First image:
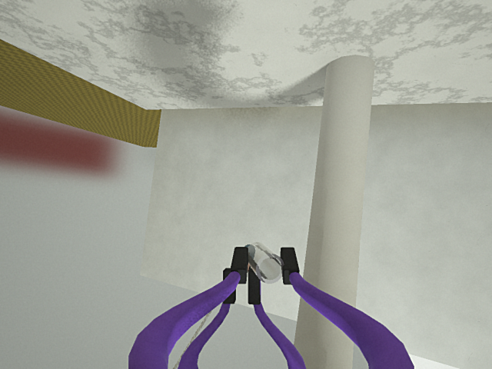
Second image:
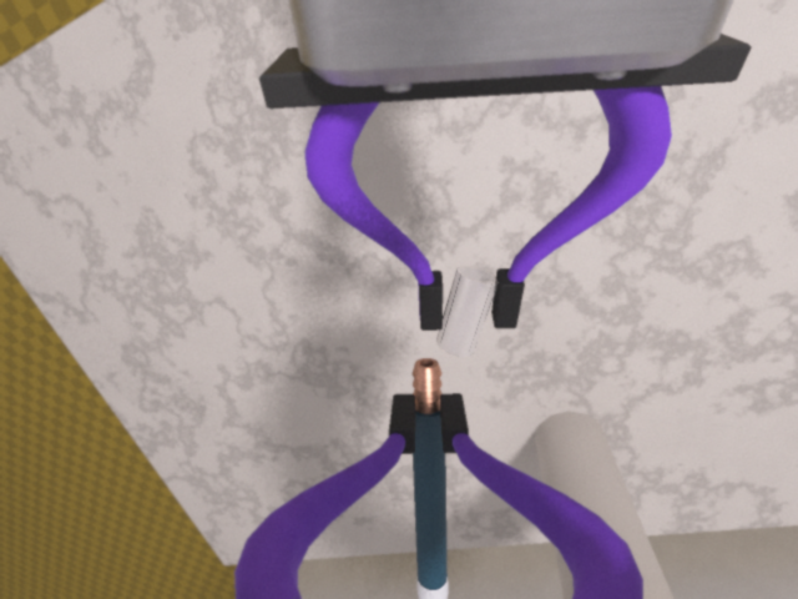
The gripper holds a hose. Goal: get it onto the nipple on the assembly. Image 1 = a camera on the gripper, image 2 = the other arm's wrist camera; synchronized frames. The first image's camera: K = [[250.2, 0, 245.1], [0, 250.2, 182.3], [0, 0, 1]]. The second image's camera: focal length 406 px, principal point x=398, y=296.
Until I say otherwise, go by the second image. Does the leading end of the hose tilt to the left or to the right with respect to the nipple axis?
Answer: left
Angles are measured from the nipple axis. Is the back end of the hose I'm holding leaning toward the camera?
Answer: Yes.
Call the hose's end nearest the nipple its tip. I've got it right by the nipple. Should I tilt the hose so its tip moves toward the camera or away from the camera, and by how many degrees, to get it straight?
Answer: Tip toward the camera, 7°
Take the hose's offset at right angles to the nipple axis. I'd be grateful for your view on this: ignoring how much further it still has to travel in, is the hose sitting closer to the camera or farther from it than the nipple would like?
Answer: farther
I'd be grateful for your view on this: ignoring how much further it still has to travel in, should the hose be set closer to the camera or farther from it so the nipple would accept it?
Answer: closer
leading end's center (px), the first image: x=257, y=254
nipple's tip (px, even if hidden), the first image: x=239, y=268
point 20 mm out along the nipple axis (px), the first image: x=235, y=275
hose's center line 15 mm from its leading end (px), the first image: x=264, y=261
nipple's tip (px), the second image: x=426, y=363
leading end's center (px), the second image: x=455, y=345
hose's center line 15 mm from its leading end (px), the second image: x=468, y=305
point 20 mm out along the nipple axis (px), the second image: x=425, y=302
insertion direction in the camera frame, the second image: [0.04, 0.95, 0.30]
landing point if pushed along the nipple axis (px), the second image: x=455, y=351
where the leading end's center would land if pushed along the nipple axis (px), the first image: x=257, y=253
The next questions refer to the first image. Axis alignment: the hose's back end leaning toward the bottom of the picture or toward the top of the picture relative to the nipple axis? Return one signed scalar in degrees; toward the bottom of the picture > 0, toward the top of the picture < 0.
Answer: 7
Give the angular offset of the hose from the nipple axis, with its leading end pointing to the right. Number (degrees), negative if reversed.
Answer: -15
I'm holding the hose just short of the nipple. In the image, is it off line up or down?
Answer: up
